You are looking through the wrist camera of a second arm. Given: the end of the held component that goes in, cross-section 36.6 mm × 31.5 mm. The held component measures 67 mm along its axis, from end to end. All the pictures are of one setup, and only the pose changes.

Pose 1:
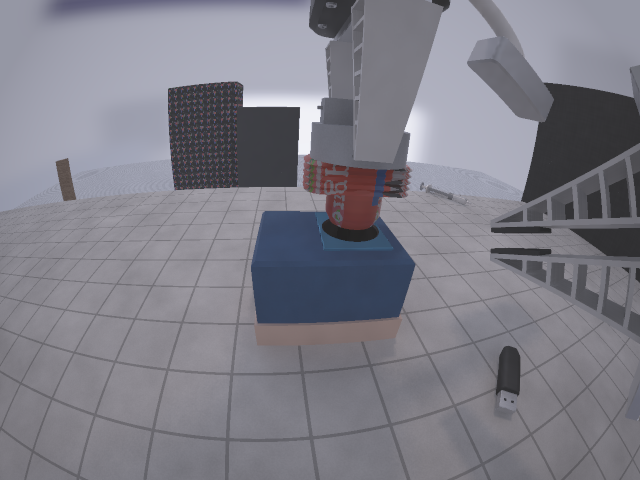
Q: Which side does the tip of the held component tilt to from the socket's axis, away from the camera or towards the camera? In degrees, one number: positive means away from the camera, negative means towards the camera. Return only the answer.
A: 0
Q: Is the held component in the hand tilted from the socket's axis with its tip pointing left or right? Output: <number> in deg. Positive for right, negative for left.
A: 0
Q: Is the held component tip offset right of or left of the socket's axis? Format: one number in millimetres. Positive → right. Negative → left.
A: 0
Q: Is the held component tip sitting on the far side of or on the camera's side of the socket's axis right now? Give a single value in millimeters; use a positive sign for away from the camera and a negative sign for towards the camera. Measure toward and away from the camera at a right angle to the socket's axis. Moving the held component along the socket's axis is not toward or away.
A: 0

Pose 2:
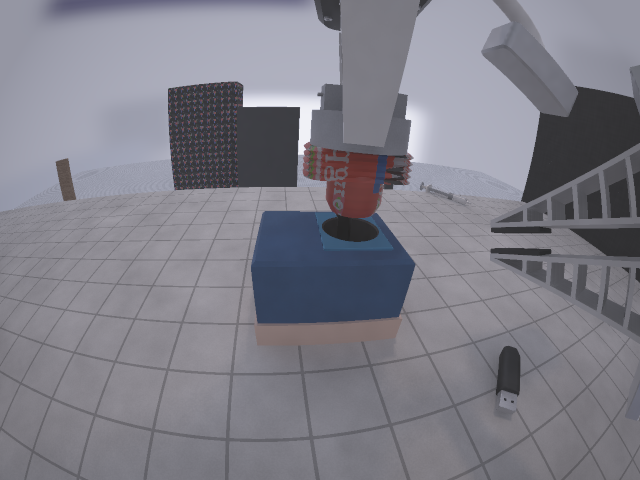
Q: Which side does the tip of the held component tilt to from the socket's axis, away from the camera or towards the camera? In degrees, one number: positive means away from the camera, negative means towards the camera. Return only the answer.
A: 0
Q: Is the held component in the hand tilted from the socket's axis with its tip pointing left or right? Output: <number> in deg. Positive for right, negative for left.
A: 0
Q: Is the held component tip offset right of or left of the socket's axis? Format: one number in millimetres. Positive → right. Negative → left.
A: 0
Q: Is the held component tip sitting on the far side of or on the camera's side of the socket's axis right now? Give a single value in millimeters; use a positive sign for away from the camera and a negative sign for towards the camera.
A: 0

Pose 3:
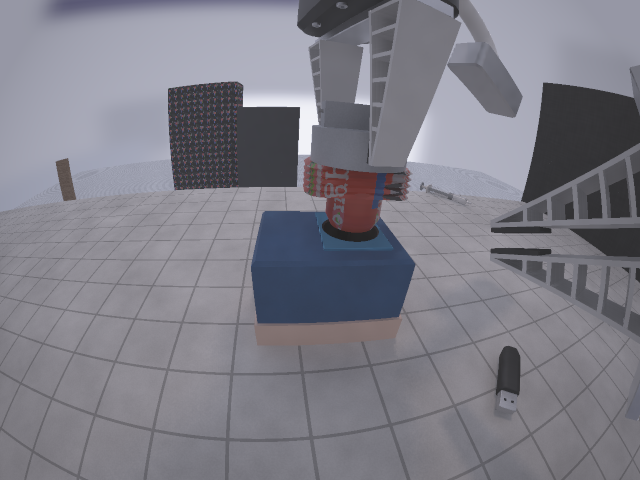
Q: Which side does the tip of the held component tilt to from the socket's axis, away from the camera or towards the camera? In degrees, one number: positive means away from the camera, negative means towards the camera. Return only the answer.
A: 0
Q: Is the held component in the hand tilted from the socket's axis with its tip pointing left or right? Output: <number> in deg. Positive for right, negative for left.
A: 0
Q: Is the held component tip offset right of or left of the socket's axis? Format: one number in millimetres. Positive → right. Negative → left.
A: 0

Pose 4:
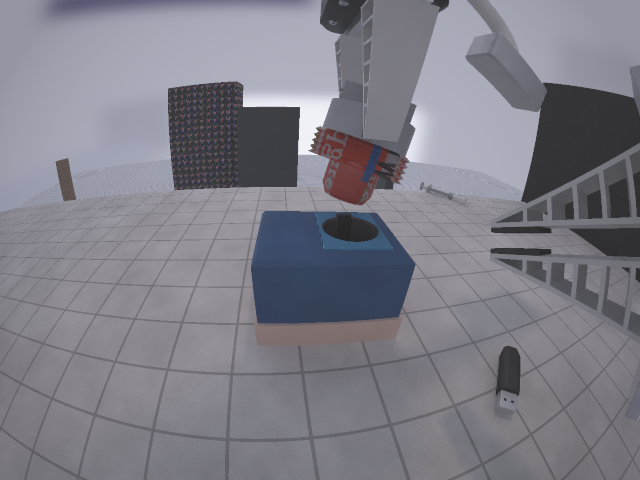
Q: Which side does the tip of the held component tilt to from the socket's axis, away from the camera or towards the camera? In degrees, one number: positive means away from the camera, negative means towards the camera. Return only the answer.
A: -7
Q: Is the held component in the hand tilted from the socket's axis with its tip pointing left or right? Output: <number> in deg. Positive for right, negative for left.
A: -14
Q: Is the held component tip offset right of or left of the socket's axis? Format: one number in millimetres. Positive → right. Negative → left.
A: -6
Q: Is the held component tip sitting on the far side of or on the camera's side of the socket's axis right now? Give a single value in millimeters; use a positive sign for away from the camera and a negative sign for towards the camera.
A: 13
